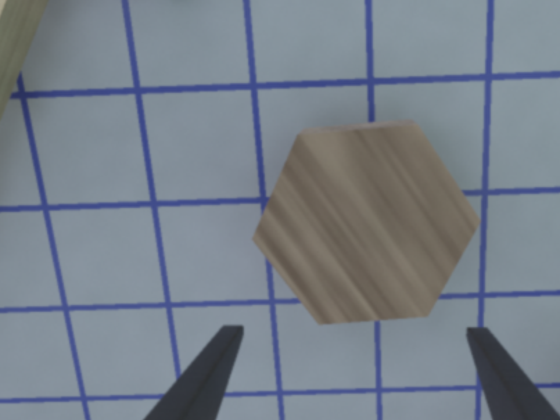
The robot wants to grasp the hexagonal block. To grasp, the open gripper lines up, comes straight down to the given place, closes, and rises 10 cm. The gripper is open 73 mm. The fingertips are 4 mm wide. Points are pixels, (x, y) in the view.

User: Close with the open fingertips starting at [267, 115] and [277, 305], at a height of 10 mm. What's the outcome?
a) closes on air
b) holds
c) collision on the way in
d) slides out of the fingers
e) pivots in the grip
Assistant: d
